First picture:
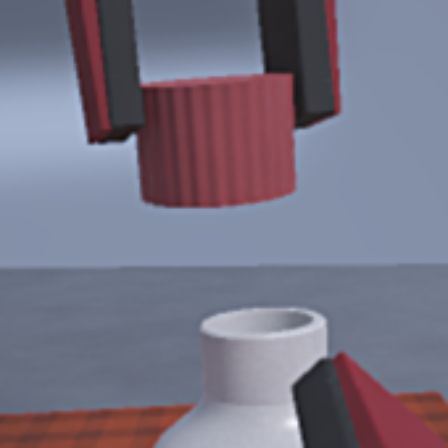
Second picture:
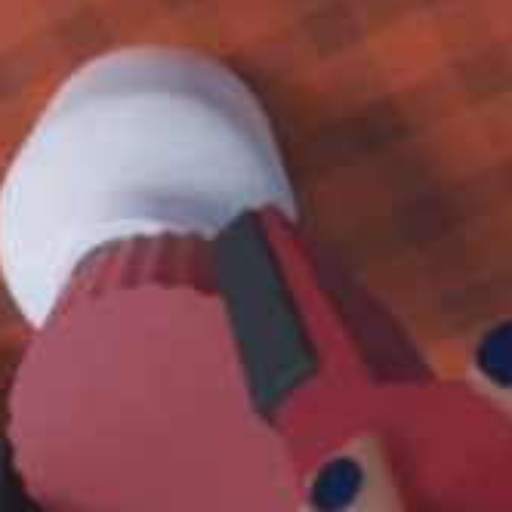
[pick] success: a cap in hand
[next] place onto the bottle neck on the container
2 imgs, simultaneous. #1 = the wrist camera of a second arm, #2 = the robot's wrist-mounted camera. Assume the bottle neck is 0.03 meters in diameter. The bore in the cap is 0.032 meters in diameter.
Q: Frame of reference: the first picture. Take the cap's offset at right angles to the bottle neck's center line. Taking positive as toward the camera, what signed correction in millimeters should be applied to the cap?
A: -2 mm

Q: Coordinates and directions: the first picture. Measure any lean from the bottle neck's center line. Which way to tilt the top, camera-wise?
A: Away from the camera.

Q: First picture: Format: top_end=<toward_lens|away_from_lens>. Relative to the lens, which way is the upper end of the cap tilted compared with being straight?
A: top_end=toward_lens

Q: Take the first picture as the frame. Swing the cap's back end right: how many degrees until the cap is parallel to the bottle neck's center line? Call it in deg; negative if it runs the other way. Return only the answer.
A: 0.0
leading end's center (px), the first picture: [218, 193]
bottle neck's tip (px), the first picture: [262, 321]
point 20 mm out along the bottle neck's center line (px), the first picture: [257, 237]
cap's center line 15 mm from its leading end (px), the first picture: [214, 127]
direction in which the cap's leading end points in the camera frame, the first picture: [0.07, 0.95, 0.29]
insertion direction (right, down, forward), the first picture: [0.07, 0.98, 0.20]
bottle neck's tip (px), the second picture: [135, 303]
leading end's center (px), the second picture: [172, 354]
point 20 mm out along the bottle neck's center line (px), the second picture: [129, 355]
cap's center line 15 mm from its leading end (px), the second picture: [165, 397]
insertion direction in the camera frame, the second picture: [0.11, -0.27, 0.96]
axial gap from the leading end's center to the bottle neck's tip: 31 mm
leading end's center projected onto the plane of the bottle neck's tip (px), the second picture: [175, 273]
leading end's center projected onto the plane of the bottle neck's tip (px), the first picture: [226, 324]

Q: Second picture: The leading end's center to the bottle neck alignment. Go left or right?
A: left

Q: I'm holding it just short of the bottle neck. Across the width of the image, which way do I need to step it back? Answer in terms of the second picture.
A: To the left.
